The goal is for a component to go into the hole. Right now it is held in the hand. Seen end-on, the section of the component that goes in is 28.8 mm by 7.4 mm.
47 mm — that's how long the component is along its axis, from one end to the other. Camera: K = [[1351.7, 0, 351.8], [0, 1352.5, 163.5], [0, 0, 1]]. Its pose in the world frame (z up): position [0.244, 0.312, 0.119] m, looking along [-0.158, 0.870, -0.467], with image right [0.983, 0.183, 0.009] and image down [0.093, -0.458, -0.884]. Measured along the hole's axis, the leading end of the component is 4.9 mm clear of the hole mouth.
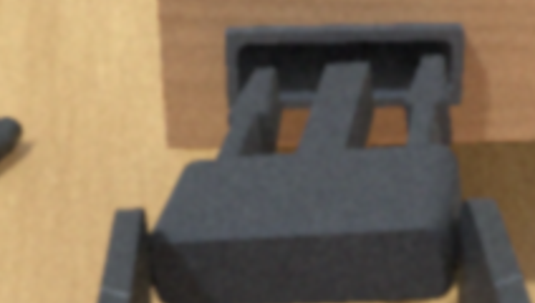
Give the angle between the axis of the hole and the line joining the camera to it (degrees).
24
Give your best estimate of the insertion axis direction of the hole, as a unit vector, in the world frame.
[-0.25, 0.97, 0.00]
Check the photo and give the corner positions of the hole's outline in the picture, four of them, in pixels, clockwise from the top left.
(235, 43), (454, 38), (451, 96), (237, 101)
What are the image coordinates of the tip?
(351, 87)
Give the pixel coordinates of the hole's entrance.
(345, 70)
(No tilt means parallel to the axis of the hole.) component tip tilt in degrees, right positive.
11
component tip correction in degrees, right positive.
-11
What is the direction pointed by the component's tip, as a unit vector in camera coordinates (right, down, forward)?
[0.12, -0.45, 0.88]
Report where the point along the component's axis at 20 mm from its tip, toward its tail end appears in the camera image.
(331, 153)
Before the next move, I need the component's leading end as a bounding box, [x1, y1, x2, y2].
[254, 55, 448, 118]
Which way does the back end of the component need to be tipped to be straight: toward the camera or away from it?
The back end needs to be tipped away from the camera.
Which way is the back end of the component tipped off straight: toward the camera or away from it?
The back end is tipped toward the camera.
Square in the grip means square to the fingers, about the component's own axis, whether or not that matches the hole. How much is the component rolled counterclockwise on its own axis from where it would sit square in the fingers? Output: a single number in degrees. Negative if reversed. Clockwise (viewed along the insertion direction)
+8
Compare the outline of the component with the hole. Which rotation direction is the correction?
Clockwise
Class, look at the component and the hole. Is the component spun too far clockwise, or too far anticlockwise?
anticlockwise
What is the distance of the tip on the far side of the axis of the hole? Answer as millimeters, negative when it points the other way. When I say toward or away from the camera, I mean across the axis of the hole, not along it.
+0.5
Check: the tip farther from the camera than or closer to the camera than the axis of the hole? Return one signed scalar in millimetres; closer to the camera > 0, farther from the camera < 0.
-0.5
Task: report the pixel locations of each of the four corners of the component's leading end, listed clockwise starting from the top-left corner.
(254, 69), (443, 55), (448, 105), (263, 118)
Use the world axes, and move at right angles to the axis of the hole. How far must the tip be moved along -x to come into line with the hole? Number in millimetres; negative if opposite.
+0.5
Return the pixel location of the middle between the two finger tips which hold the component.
(304, 247)
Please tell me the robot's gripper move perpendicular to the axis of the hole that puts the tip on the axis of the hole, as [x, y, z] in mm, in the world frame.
[-0.5, -0.1, 0.4]
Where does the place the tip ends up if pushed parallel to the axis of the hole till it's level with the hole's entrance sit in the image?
(349, 72)
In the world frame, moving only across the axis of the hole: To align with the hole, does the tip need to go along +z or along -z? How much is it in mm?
0.4 mm +z
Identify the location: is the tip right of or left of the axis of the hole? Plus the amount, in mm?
0.4 mm right
